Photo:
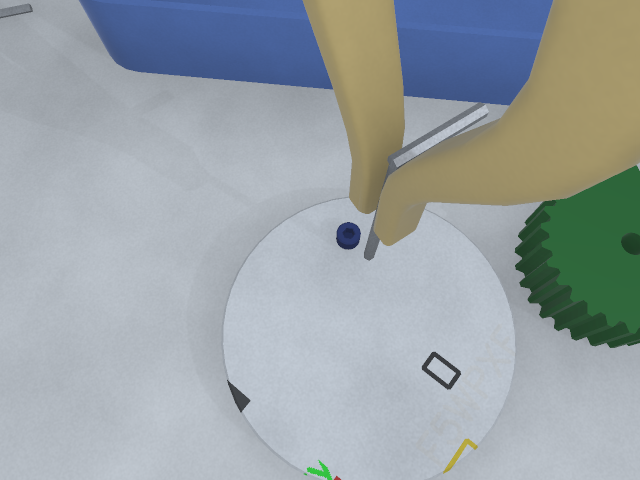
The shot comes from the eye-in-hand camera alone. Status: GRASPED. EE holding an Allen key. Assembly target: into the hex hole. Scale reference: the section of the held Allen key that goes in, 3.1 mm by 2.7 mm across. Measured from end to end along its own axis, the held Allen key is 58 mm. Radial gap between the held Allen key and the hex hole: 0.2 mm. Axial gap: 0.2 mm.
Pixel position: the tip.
(368, 255)
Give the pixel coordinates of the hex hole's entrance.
(348, 232)
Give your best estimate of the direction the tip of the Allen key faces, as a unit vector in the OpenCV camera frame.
[-0.01, 0.34, 0.94]
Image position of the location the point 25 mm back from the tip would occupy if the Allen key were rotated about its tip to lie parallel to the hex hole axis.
(377, 221)
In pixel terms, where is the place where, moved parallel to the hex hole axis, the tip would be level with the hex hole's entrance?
(368, 255)
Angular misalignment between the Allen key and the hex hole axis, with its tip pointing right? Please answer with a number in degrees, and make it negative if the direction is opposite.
-1
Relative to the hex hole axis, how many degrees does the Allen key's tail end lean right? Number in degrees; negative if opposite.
+1
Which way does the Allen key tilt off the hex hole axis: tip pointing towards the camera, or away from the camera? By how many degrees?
1° away
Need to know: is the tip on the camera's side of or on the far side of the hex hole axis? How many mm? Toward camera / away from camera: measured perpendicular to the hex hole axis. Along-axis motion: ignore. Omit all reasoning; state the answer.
6 mm to the camera's side
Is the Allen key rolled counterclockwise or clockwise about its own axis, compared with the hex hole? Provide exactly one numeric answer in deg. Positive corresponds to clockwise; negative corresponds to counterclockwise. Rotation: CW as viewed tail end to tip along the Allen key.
+18
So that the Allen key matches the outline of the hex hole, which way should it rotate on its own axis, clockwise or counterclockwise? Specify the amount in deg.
18° counterclockwise
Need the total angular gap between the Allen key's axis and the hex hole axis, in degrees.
1
